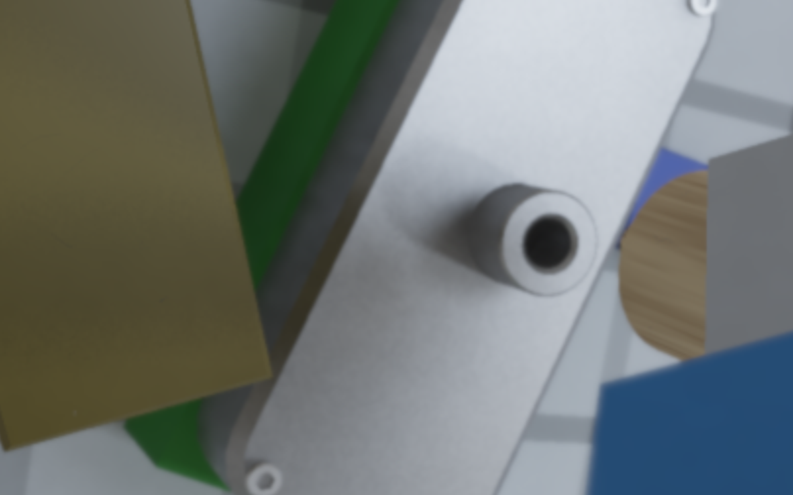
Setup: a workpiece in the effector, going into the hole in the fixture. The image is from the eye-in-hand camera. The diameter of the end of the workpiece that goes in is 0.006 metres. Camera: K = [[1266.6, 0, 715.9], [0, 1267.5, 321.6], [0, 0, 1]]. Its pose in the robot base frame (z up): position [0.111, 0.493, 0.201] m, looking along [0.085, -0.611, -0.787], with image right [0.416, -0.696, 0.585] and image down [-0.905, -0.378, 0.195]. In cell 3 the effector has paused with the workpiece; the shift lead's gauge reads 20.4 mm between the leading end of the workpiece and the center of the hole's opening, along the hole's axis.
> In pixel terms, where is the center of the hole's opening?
[550, 244]
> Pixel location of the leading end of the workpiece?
[639, 244]
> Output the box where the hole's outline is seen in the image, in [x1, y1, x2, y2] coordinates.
[526, 218, 574, 269]
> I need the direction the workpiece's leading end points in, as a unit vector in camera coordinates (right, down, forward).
[-0.61, -0.24, 0.75]
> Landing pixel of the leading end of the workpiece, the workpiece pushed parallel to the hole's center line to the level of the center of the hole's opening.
[562, 225]
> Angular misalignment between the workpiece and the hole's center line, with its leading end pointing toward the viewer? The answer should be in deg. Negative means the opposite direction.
7
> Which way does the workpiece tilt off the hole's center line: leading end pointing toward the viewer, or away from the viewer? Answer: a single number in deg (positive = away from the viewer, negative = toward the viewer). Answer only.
-7
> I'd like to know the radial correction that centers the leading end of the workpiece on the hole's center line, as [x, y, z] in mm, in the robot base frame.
[-2.8, 0.5, 0.0]
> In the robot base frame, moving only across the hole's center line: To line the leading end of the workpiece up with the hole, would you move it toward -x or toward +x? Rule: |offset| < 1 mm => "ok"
-x
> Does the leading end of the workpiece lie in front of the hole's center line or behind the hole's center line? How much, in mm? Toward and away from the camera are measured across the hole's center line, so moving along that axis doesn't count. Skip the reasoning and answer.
1 mm behind
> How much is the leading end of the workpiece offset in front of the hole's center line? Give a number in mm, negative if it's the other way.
-1
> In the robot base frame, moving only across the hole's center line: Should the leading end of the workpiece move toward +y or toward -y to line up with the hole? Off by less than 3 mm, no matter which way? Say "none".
none
